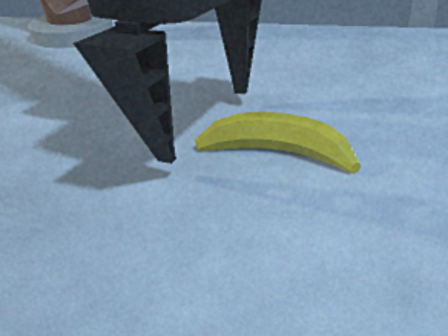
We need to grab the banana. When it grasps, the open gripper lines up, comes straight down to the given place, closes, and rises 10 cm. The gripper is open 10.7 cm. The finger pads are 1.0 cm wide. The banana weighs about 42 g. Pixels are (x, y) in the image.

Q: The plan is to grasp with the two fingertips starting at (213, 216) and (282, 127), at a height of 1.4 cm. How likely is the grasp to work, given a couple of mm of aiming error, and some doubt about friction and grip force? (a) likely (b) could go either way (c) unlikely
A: c
